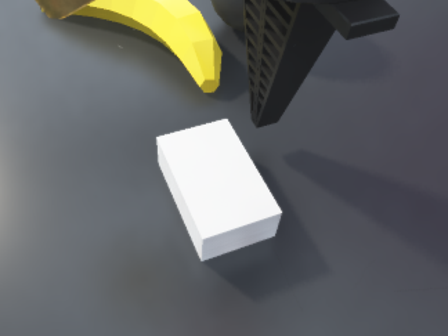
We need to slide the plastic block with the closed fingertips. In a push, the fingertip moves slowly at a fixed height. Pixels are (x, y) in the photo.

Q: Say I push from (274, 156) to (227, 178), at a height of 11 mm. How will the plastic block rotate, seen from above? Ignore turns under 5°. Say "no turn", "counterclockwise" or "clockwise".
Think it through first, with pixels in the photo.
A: In the photo, it goes mostly left.
The center of mass is at (214, 185).
The push's line passes through the center of mass.
Pushing left, through the center of mass, slides it with almost no turn.
Answer: no turn
